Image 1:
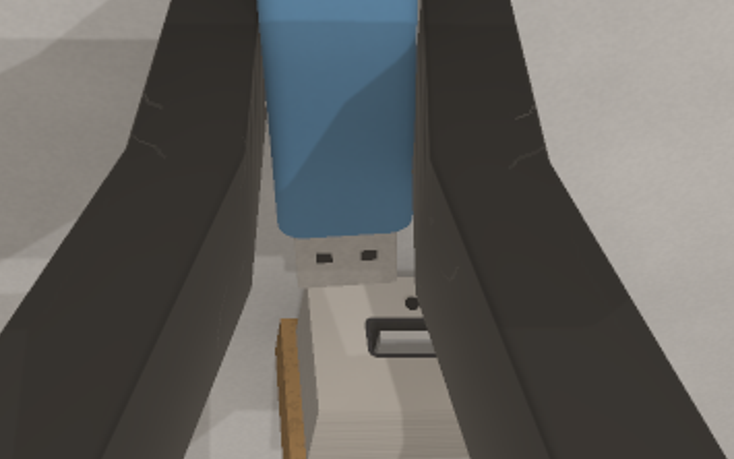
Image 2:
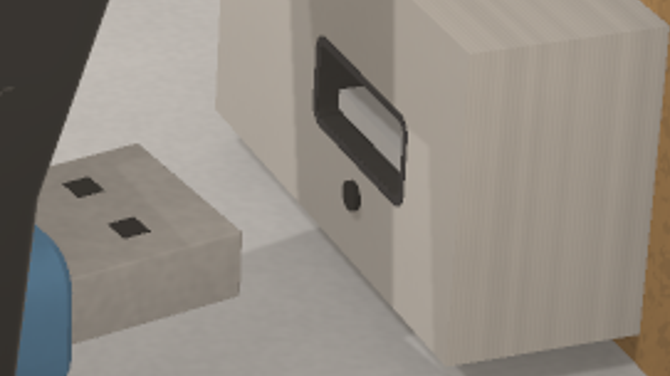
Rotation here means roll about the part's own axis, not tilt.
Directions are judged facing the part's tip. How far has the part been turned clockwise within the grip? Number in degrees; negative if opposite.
5
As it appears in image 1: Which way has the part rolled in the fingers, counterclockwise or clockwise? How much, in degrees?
5° counterclockwise
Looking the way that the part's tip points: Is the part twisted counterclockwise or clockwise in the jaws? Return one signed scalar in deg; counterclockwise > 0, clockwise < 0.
5
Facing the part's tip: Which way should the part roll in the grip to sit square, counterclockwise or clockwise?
counterclockwise
